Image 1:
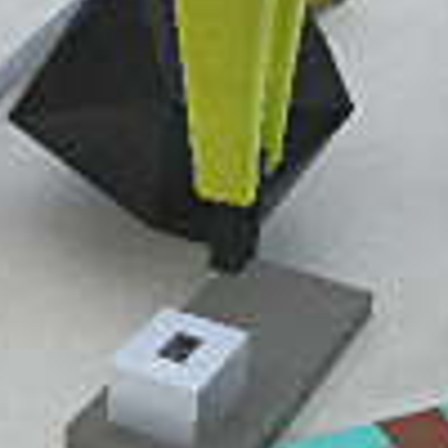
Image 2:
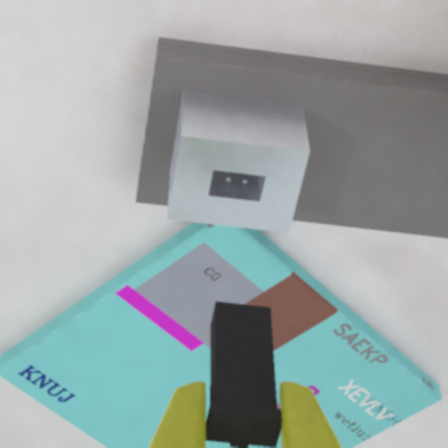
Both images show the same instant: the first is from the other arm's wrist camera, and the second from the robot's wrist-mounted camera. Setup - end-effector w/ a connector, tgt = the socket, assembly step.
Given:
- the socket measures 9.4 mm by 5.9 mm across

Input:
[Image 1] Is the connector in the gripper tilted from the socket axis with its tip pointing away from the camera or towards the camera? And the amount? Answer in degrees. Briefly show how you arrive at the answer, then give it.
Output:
Tip at (233, 262)
10 mm back along its center line: (236, 214)
If it were straight, that would be at (236, 213)
The difference has a component of 0.1 px towards the camera
At about 2.68 px/mm, that's 0.1 / 2.68 = 0.0 mm
Its tail end leans asin(0.0 / 10) = 0° that way
Answer: 0°
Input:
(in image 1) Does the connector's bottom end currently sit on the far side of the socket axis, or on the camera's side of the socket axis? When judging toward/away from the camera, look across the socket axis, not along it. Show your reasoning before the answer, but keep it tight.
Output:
Image 1: tip at (233, 262), socket at (180, 347)
Image 2: tip at (240, 314), socket at (236, 186)
Let g be the gap along the axis, d the offset away from image 1's camera, and s the offset to the right in image 1
s ≈ 9.0 mm
In image 1 it looks 15.9 mm out along the axis: 0.83 g + 0.56 d - 0.01 s = 15.9
In image 2 it looks -0.2 mm across the axis (right is positive): 0.97 d + 0.24 s = -0.2
Solving: g = 20.9 mm, d = -2.4 mm
Answer: camera's side
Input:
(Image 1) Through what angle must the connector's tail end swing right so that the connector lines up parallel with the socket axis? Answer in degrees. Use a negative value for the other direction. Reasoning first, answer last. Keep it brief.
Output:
Tip at (233, 262)
10 mm back along its center line: (236, 214)
If it were straight, that would be at (236, 213)
The difference has a component of 0.1 px left
At about 5.62 px/mm, that's 0.1 / 5.62 = 0.0 mm
Its tail end leans asin(0.0 / 10) = 0° that way
Answer: 0
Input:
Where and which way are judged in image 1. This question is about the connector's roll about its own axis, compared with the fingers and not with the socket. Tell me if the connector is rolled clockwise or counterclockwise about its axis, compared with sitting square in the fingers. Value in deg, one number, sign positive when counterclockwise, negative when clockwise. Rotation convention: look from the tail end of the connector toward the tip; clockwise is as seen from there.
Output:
-9
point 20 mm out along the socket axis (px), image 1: (184, 257)
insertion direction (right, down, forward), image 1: [0.02, 0.80, 0.60]
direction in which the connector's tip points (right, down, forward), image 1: [0.02, 0.80, 0.60]
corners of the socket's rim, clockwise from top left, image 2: (213, 170), (265, 176), (259, 201), (208, 195)
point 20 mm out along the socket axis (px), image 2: (239, 268)
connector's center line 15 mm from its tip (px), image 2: (242, 392)
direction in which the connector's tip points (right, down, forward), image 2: [0.00, -0.50, 0.86]
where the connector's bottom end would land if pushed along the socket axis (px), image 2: (237, 225)
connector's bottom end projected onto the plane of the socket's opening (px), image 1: (226, 357)
